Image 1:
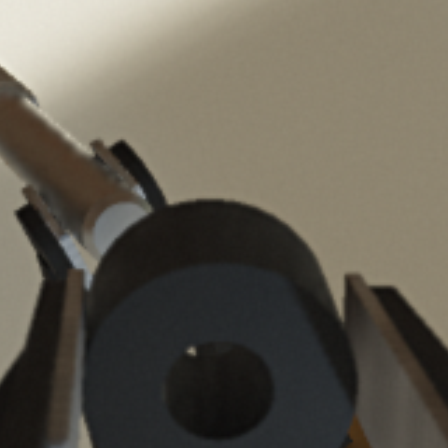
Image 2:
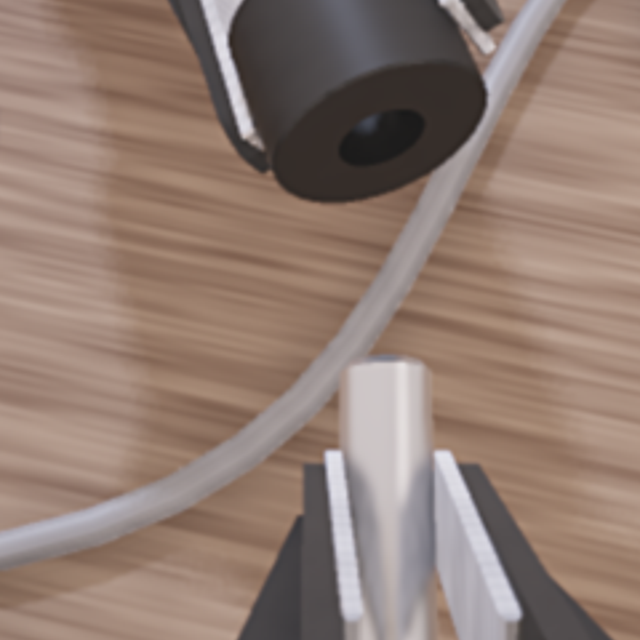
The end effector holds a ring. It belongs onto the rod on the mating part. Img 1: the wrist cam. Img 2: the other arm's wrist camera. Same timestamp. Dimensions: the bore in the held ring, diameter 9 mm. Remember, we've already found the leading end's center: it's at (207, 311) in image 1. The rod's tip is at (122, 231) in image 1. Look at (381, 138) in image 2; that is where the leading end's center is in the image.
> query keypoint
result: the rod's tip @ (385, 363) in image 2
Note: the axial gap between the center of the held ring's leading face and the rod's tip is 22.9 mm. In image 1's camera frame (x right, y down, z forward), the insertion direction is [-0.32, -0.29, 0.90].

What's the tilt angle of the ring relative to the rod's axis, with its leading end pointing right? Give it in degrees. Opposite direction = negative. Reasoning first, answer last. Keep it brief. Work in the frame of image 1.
Leading end at (207, 311)
10 mm back along its center line: (214, 360)
If it were straight, that would be at (254, 357)
The difference has a component of 37.5 px left
At about 10.76 px/mm, that's 37.5 / 10.76 = 3.5 mm
Its back end leans asin(3.5 / 10) = 20° that way, so its leading end points right
=> 20
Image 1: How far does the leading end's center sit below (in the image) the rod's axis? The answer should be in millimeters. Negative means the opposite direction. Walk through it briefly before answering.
Leading end at (207, 311), rod at (122, 231)
Gap along the axis ≈ 22.9 mm
Pushed straight on, it lands at (121, 229)
Its miss has a component of 2.3 px up in the image
Scale that way ≈ 8.63 px/mm
Offset = 2.3 / 8.63 = 0.3 mm
=> -0.3
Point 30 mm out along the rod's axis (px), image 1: (241, 345)
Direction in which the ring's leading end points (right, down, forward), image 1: [0.03, -0.31, 0.95]
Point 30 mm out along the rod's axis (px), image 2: (380, 71)
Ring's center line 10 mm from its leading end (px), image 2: (349, 59)
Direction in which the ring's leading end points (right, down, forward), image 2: [0.31, 0.87, -0.38]
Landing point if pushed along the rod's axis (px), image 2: (385, 364)
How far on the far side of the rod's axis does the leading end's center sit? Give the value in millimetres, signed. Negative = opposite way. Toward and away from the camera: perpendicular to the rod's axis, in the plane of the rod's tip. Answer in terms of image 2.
0.3
